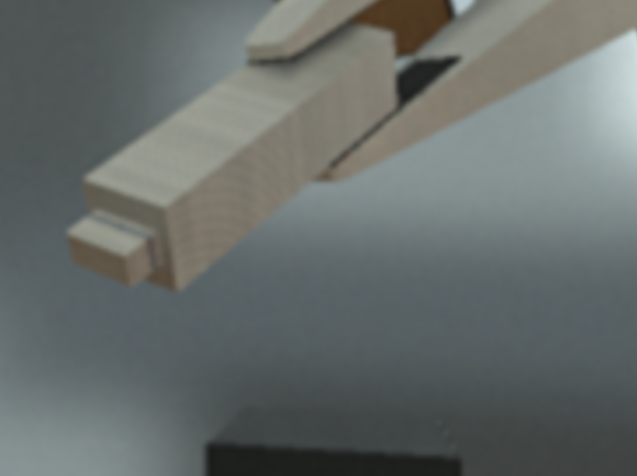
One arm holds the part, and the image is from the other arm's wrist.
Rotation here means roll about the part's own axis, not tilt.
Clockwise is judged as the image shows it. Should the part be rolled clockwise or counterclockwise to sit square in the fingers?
Counterclockwise

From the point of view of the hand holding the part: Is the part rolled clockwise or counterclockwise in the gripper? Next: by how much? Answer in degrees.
18.3 degrees counterclockwise

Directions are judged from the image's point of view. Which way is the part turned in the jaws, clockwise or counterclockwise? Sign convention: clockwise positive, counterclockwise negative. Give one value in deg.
18.3

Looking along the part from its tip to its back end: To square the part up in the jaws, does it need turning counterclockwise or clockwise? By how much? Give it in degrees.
18.3 degrees counterclockwise
